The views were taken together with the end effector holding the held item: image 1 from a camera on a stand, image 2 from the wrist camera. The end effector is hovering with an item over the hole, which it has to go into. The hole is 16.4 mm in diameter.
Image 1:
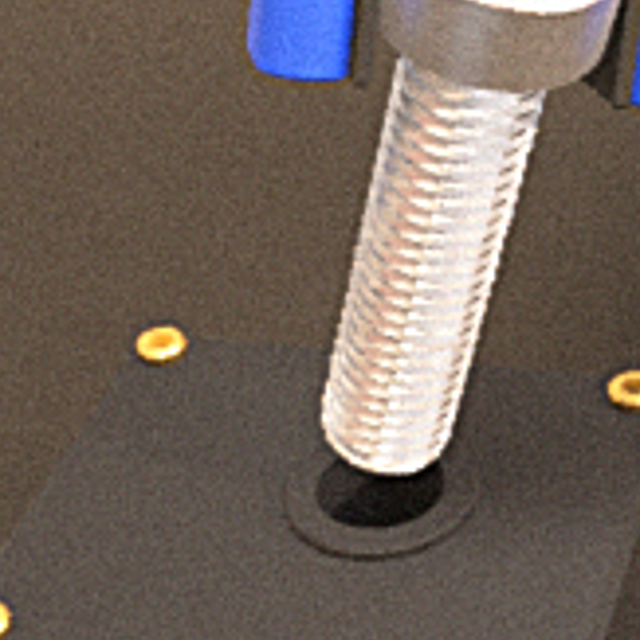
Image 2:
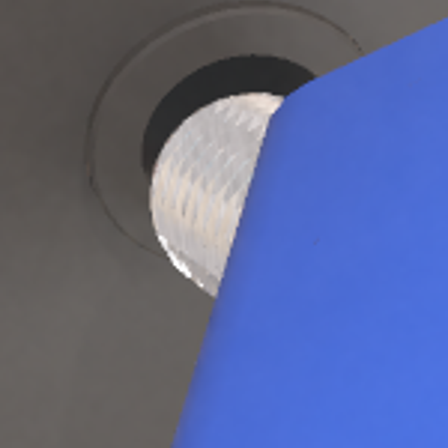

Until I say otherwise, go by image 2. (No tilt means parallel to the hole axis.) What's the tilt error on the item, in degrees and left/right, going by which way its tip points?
11° left

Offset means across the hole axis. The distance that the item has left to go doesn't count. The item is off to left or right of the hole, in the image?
Left

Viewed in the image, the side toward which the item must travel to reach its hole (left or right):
Right

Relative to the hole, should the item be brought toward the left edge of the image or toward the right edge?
It should be brought toward the right edge.

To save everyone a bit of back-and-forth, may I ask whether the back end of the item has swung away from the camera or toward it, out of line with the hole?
Toward

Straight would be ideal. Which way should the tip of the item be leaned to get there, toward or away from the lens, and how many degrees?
Toward the lens, 15°

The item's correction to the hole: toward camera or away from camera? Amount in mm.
Away from camera, 1.3 mm.

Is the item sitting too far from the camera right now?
No
